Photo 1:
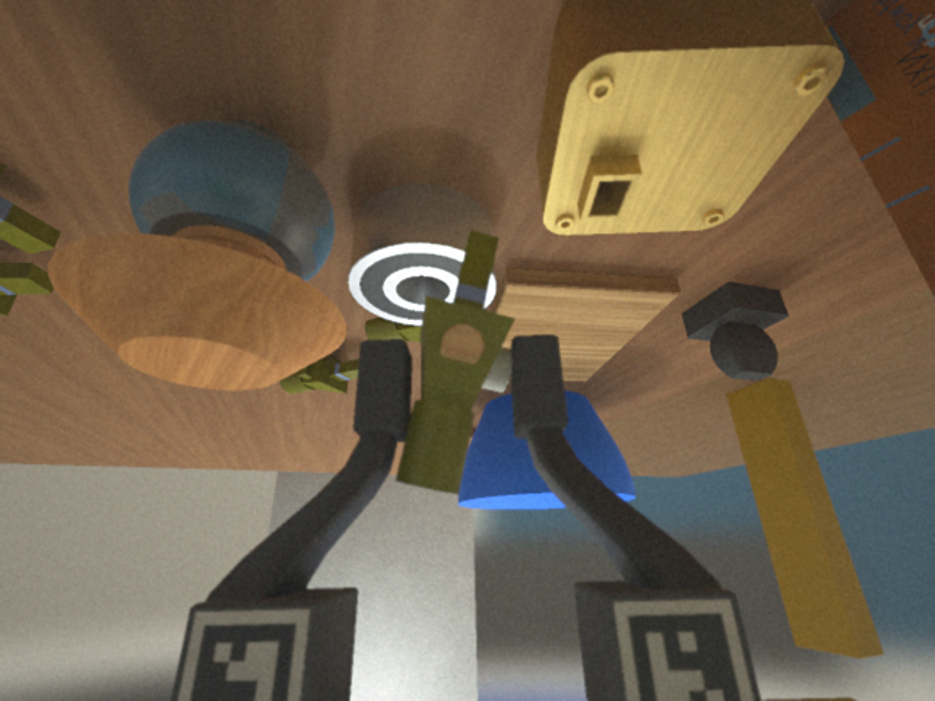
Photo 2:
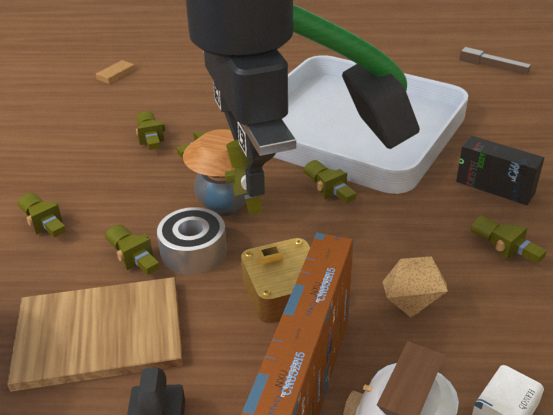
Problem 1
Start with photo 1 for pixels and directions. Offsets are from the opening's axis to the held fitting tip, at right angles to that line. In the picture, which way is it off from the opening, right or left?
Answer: left
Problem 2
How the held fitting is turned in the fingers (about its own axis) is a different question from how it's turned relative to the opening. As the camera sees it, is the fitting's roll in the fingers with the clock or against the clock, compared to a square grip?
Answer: with the clock
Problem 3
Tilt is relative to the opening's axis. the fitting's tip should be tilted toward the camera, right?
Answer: no
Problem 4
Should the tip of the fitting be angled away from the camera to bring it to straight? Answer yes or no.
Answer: yes
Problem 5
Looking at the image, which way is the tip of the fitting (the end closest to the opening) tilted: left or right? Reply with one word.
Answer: right
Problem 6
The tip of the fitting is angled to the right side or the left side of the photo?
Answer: It is angled to the right side.
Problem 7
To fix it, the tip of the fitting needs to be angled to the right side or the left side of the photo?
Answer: It needs to be angled to the left side.
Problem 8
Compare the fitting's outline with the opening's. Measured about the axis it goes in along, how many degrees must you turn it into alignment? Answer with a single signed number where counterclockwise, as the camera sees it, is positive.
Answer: +11 degrees
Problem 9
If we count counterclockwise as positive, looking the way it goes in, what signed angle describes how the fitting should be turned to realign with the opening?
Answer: 11°
